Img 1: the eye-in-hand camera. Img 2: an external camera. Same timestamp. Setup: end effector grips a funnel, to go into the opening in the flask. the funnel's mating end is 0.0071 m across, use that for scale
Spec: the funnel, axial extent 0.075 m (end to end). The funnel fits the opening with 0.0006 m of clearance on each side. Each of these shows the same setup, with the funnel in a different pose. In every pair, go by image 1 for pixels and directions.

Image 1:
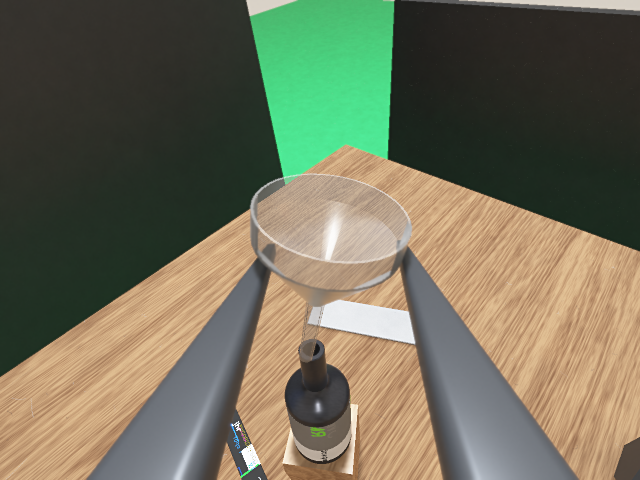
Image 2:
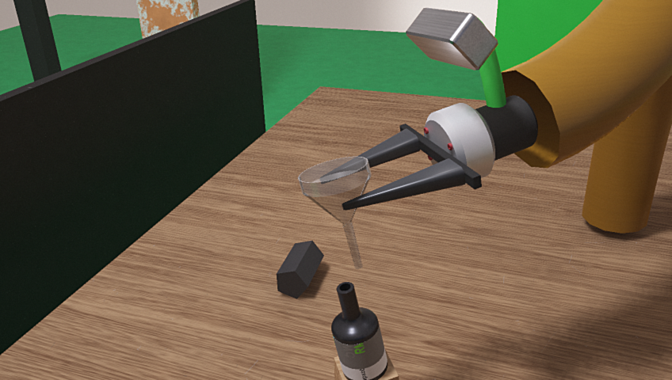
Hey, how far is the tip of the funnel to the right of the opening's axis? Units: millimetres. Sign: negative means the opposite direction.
-3.0
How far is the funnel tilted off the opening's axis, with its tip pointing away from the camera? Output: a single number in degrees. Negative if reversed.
4
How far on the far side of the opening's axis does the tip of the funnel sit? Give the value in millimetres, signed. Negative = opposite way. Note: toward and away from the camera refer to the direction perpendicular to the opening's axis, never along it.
-12.9
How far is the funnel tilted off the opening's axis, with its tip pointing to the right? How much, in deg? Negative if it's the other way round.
-11
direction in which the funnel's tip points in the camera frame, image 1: [-0.13, 0.79, 0.59]

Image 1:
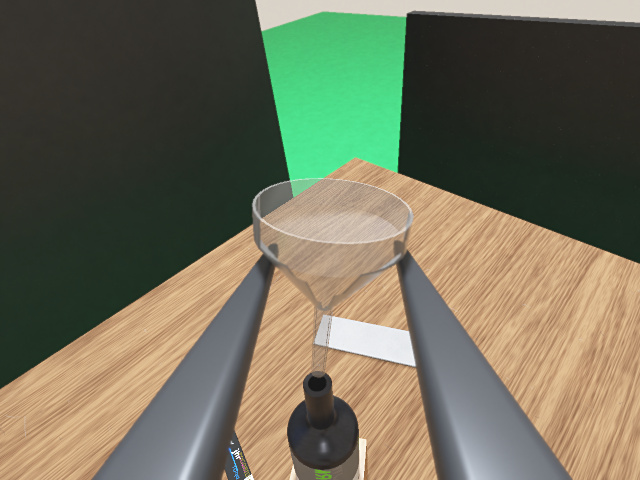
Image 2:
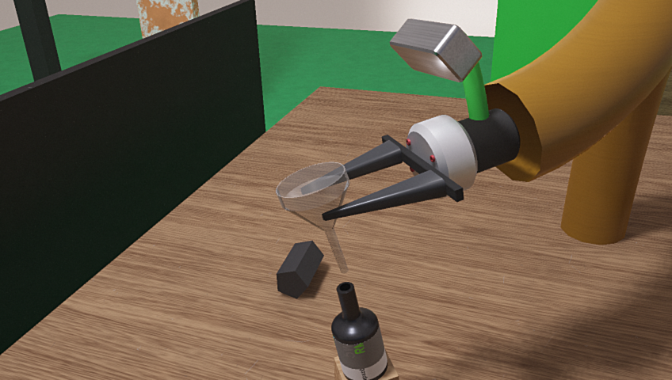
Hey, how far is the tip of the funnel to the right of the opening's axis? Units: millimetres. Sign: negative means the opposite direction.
0.9
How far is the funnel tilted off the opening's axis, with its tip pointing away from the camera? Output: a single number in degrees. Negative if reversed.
-3
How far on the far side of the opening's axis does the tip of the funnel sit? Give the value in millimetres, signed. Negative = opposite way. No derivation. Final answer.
-3.3
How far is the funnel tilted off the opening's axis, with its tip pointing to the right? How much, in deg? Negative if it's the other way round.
-8
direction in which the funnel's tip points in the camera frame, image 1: [-0.06, 0.87, 0.48]

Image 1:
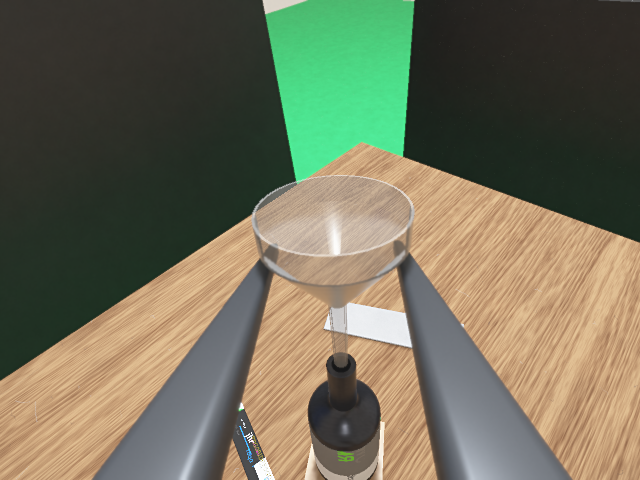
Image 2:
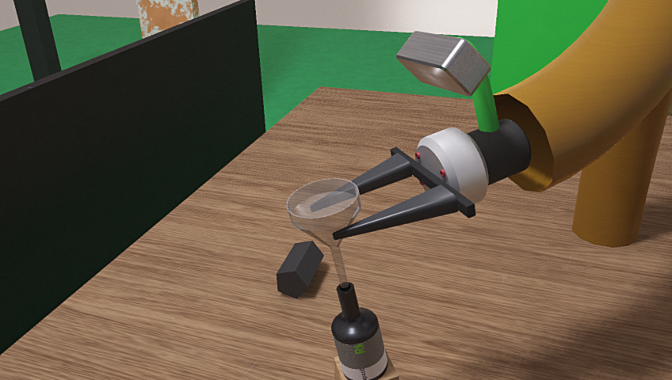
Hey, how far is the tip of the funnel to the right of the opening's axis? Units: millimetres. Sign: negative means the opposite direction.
0.0
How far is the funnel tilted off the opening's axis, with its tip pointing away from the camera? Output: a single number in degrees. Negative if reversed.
0
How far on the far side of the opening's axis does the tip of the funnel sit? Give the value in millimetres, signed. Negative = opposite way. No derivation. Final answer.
0.0
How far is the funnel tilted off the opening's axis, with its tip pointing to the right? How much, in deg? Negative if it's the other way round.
0
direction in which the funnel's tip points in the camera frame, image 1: [0.07, 0.82, 0.56]

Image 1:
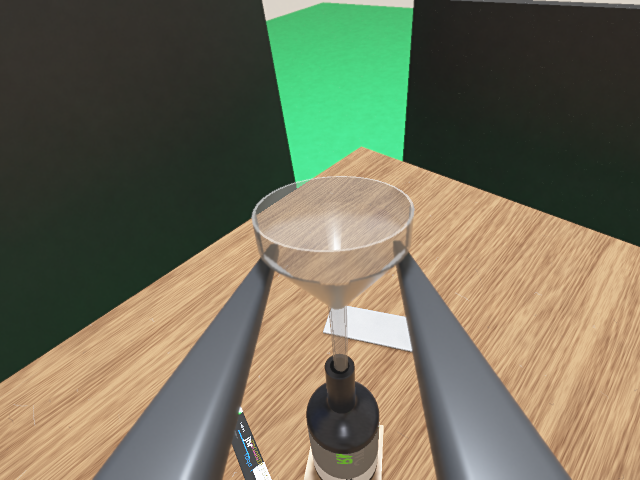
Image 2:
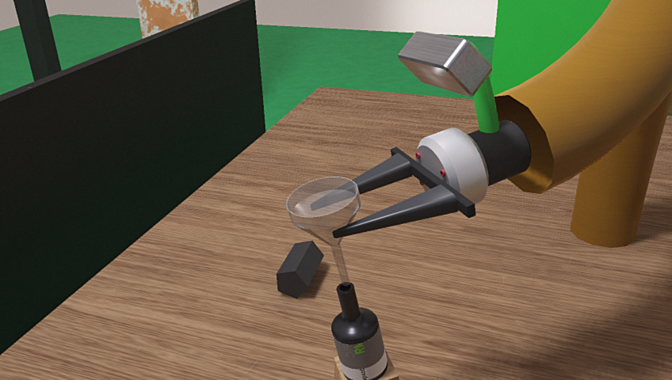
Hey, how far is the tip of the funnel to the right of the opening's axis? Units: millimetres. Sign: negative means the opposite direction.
0.6
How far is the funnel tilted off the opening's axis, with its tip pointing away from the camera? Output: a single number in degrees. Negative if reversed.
-1
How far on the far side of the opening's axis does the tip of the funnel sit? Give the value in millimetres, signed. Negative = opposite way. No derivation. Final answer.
-1.7
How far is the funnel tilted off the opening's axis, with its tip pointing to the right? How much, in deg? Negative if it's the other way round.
0
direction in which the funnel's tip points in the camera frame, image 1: [0.07, 0.84, 0.53]

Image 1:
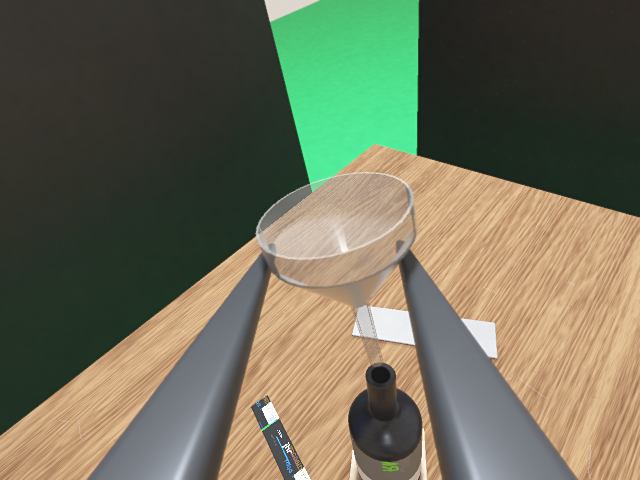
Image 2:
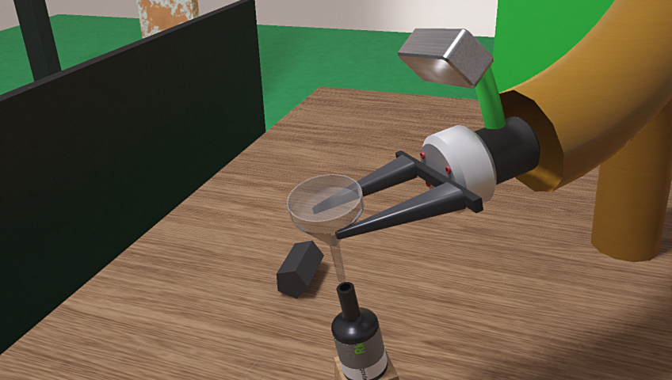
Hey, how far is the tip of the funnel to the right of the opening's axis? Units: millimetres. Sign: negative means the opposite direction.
-1.2
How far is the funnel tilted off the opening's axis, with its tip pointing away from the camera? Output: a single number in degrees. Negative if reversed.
0
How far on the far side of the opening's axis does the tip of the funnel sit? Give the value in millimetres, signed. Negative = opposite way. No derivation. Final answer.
1.1
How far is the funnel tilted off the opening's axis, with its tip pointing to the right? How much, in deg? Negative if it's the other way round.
7
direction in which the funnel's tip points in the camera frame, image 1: [0.27, 0.80, 0.53]
